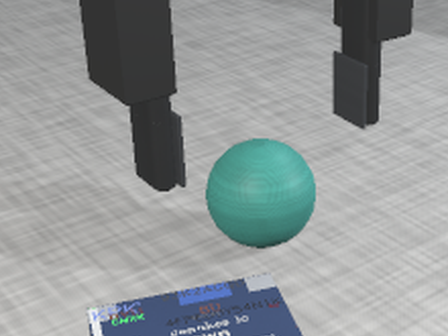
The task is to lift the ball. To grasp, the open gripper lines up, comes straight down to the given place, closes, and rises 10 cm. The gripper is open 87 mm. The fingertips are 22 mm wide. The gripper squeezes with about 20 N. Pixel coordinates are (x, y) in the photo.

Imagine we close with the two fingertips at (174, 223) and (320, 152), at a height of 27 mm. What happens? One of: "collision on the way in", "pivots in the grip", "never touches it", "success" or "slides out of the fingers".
success
